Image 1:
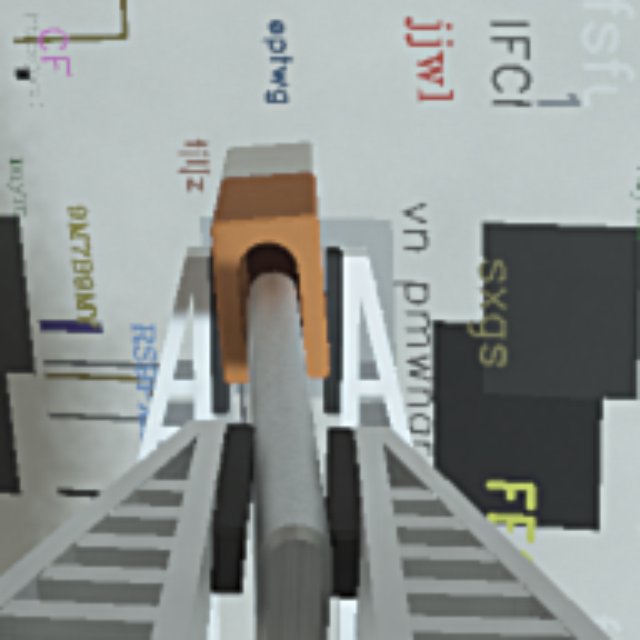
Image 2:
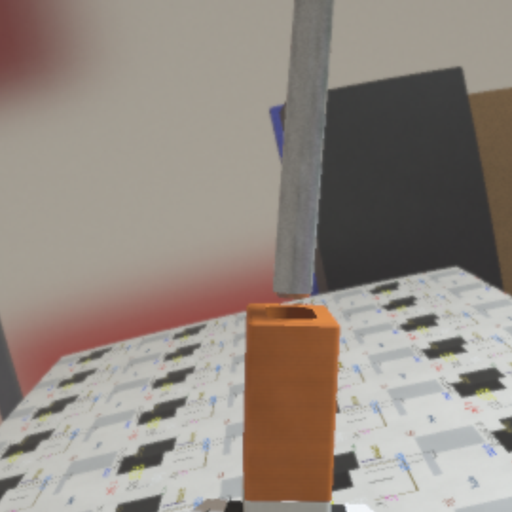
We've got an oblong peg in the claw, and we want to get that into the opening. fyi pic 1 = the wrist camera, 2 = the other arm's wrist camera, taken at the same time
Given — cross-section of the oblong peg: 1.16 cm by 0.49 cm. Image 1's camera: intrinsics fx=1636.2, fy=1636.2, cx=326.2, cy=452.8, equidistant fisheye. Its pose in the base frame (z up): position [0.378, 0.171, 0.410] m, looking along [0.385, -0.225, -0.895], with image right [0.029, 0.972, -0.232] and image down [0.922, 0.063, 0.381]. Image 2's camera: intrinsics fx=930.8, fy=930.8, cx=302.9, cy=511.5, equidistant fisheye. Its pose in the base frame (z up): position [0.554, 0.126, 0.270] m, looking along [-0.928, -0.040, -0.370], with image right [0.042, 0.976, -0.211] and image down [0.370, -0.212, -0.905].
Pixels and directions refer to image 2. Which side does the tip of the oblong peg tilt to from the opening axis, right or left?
Left

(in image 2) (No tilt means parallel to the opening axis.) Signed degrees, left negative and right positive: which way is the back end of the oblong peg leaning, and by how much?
+2°

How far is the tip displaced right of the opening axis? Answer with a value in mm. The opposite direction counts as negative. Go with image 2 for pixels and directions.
0.2

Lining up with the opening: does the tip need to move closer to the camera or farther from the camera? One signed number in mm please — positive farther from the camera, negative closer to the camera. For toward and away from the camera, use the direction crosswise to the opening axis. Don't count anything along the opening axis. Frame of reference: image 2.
1.7

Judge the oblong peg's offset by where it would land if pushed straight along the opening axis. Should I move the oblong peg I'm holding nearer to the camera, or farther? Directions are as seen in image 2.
I should move it farther.

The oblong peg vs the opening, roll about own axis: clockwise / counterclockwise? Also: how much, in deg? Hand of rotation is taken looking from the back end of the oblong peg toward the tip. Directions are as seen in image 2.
Clockwise, 6°

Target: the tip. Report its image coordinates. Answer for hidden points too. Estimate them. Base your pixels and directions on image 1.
[271, 324]

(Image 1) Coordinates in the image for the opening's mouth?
[270, 301]

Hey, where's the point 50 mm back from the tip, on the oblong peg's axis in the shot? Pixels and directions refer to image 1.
[285, 504]

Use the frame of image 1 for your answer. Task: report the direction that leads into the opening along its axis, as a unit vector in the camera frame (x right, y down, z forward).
[-0.02, -0.36, 0.93]

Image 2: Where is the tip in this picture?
[292, 294]

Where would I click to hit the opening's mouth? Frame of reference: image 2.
[290, 312]

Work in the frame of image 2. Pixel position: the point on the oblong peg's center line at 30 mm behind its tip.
[309, 69]

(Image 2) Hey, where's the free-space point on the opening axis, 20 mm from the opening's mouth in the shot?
[296, 163]

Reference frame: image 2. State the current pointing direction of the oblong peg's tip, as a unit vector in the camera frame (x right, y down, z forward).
[-0.07, 0.94, 0.33]

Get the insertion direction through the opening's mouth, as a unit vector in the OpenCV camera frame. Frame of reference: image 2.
[-0.04, 0.94, 0.35]

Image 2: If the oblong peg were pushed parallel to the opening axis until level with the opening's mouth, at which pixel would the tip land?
[291, 314]

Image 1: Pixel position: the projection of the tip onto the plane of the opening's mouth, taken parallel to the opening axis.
[272, 316]

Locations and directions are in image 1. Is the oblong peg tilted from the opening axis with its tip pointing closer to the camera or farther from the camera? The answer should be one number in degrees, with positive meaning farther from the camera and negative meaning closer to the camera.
1
